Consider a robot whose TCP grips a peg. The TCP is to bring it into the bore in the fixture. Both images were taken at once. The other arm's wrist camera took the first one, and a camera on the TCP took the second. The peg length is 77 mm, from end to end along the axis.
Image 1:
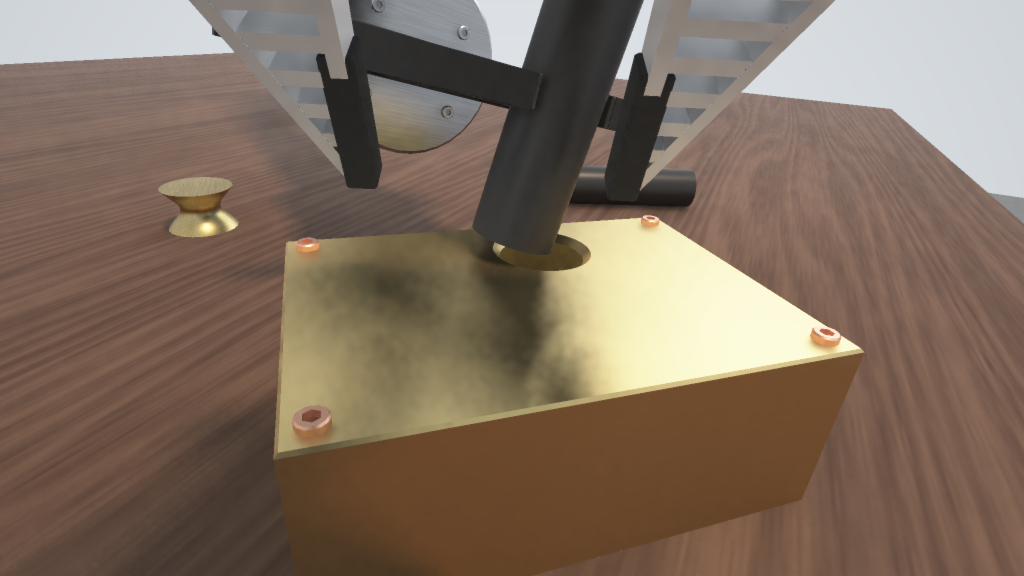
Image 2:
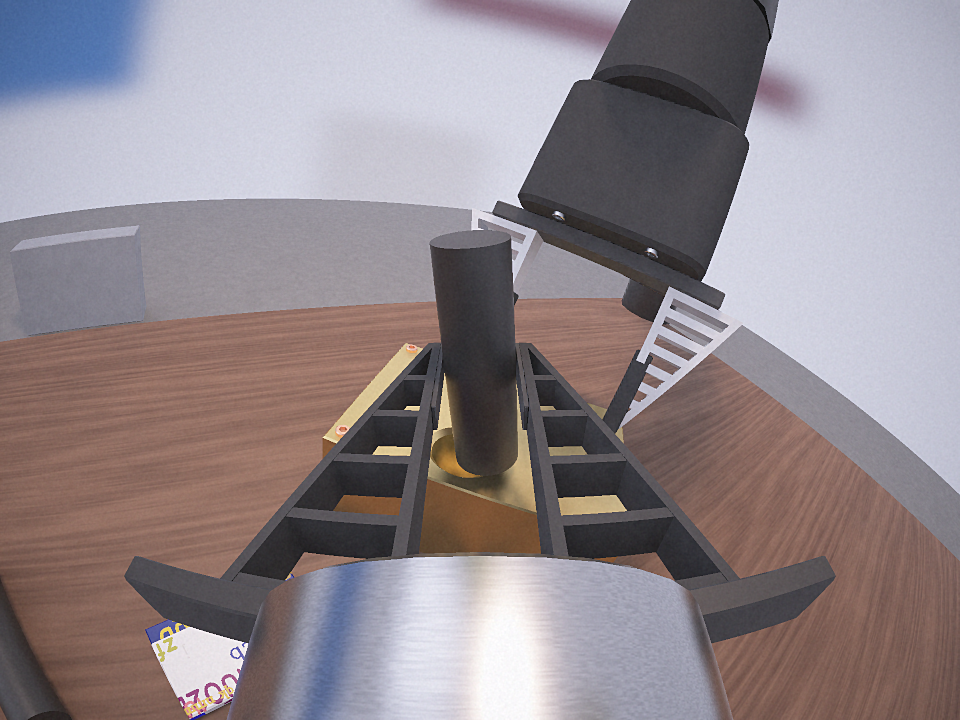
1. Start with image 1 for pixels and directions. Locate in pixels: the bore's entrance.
(541, 249)

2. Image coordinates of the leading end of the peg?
(511, 238)

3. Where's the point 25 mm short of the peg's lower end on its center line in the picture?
(542, 147)

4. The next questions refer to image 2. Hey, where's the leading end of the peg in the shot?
(487, 454)

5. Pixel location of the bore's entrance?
(463, 451)

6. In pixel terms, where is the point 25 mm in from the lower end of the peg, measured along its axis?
(482, 396)

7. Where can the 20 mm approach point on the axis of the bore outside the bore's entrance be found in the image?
(475, 409)

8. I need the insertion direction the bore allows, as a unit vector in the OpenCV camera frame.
[-0.23, 0.84, 0.49]

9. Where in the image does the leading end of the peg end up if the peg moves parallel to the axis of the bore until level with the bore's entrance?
(484, 460)

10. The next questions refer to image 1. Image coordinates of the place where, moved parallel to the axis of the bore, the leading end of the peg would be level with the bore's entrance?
(510, 250)

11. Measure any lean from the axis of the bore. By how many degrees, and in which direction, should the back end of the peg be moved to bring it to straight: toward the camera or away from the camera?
9°, toward the camera

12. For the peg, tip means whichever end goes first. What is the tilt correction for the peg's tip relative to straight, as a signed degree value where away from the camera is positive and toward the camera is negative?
+9°

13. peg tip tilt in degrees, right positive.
-15

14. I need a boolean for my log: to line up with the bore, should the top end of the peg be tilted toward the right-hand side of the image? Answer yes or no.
no

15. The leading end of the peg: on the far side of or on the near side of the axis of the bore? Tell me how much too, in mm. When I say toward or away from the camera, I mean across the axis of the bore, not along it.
2.0 mm to the near side

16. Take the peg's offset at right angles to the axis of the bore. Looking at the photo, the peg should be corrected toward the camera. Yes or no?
No

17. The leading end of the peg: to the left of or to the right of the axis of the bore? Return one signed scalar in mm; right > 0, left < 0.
-8.5

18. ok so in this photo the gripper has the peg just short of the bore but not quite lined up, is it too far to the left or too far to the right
too far to the left
